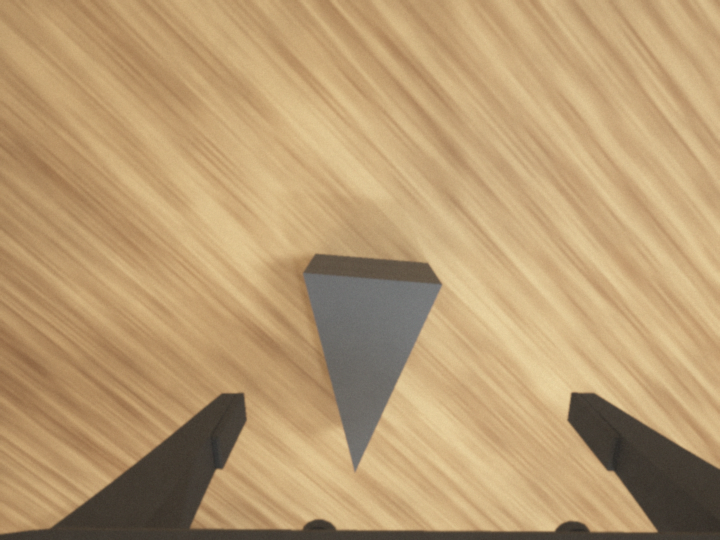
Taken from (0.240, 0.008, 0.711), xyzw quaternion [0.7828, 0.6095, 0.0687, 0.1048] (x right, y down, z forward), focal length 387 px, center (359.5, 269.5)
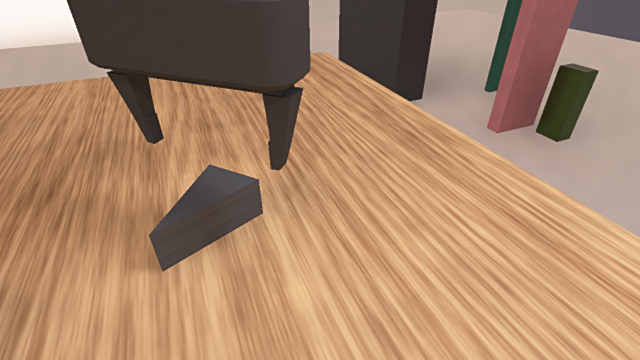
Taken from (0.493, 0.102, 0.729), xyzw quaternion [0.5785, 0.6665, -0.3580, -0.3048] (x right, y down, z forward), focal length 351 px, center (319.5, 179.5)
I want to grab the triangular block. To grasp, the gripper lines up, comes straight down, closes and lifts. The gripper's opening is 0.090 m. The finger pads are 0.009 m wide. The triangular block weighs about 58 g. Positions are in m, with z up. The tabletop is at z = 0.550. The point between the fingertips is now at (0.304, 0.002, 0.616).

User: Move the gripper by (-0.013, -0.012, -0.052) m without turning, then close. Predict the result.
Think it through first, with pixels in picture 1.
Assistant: Open fingertips: (248, 307) and (469, 306)
Their height above the table: 0.013 m
Way in: clear.
The fingers overlap it by 0.020 m from their tips.
Width at the pads: 0.040 m
Once gripped, the pads press on it about 15° from head-on.
Weight: about 58 g
Center of mass: (366, 331), 0.010 m horizontally from the middle of where it's gripped
The pads can hold that.
Answer: It's held firmly, and lifts cleanly.
